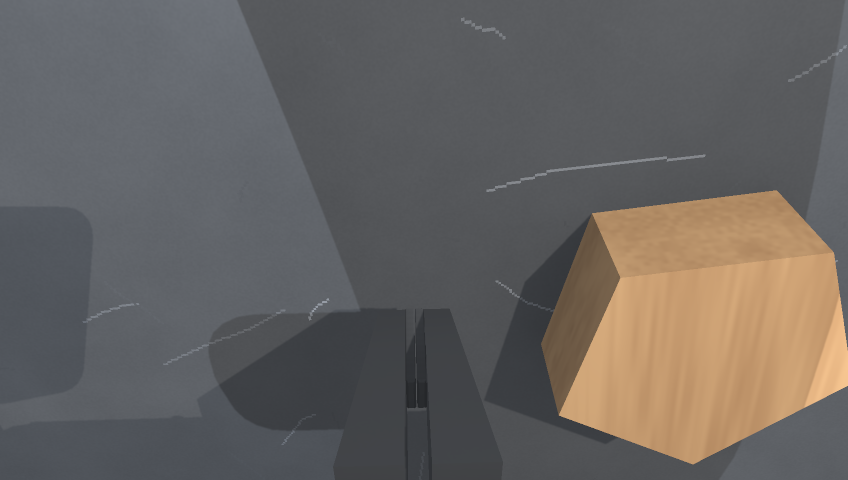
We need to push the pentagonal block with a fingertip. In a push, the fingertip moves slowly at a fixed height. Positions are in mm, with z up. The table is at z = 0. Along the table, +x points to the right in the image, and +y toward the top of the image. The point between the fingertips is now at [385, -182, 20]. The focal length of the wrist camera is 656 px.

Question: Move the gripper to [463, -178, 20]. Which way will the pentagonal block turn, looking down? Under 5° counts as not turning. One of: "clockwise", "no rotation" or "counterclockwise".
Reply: clockwise
